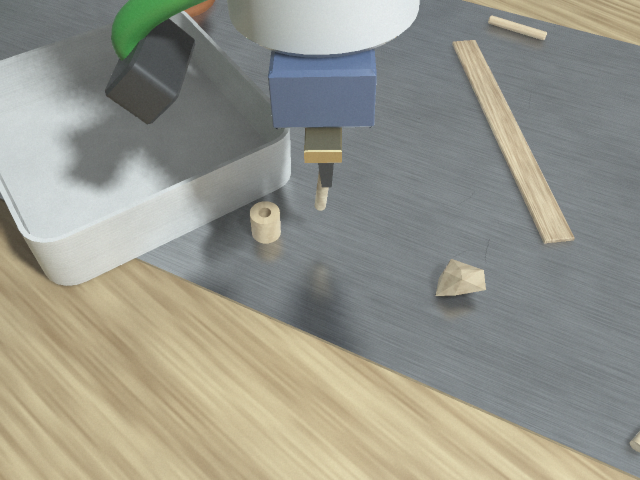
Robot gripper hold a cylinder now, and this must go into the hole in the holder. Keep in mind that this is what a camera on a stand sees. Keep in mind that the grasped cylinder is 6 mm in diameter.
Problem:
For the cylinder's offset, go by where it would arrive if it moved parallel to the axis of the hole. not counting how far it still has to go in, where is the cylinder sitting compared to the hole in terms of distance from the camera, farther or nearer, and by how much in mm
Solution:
nearer, 4 mm
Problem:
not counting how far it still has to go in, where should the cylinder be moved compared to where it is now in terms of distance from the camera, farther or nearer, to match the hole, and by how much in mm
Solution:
farther, 4 mm
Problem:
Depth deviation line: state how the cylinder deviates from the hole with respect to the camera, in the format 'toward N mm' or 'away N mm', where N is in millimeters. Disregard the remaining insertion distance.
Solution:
toward 4 mm
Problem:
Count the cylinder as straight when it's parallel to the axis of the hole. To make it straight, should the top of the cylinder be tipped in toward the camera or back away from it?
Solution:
It should be tipped 7.2 degrees back away from the camera.
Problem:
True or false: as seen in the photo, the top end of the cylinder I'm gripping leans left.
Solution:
False
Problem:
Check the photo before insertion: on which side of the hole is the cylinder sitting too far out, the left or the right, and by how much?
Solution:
The right, 30 mm
